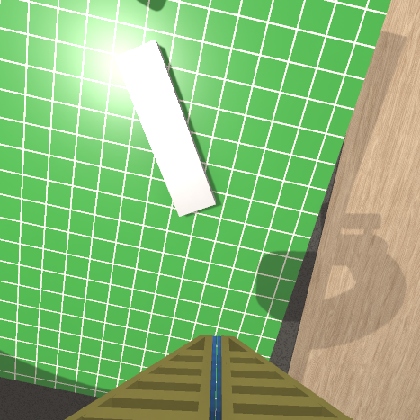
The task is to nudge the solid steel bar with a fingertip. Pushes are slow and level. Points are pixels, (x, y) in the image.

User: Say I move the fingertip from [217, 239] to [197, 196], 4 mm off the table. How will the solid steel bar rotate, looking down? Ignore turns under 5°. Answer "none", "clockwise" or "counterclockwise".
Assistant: none
